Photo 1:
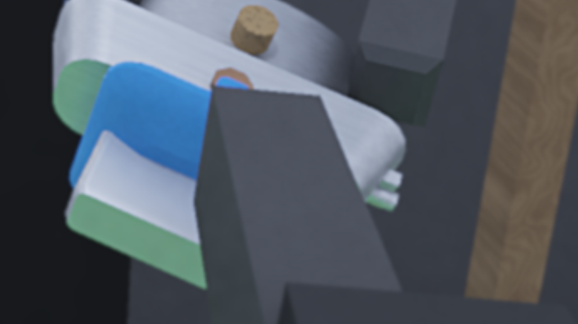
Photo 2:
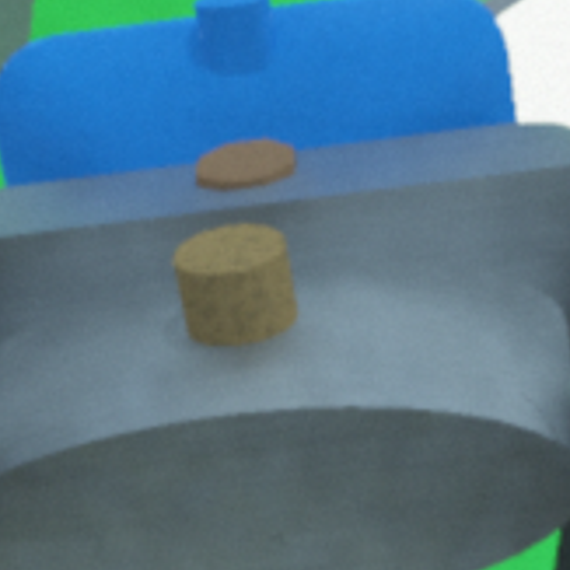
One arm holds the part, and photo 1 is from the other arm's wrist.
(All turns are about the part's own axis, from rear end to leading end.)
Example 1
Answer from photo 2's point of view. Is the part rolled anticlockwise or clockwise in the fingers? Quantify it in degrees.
14.2 deg anticlockwise
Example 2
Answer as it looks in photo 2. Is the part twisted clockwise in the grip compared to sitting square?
No
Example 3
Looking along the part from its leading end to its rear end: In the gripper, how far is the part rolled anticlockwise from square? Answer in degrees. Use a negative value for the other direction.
-14.2
